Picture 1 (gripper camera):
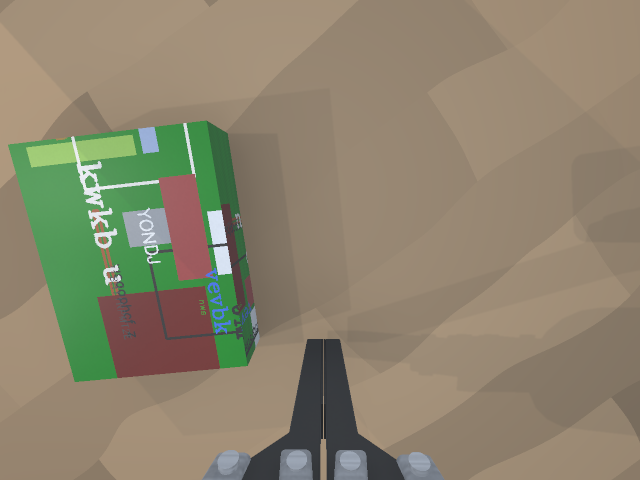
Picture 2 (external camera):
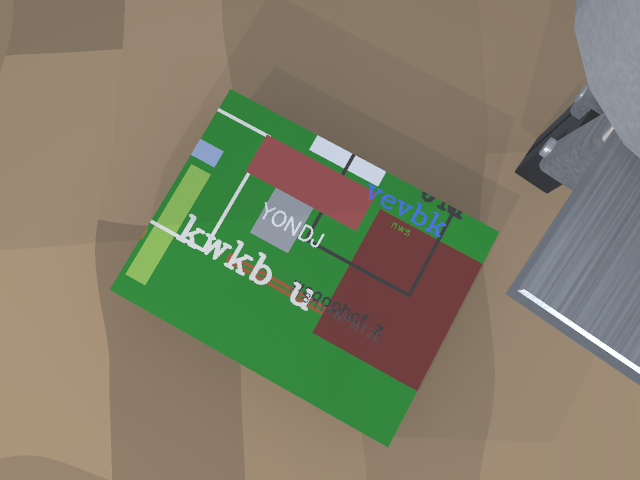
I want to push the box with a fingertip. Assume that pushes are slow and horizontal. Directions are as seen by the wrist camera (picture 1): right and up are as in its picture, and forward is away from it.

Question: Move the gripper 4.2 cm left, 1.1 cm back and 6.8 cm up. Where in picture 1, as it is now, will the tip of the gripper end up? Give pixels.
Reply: [214, 186]

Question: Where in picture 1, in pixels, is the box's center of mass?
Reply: [152, 255]

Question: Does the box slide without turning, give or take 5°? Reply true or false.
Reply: false

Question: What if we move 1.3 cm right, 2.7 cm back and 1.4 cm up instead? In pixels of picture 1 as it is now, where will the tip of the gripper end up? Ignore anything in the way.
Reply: [363, 342]

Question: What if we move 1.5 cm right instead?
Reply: [359, 352]

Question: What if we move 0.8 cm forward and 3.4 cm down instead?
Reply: [323, 420]

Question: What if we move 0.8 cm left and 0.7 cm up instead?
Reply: [303, 336]

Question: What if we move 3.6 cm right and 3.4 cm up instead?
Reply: [407, 273]
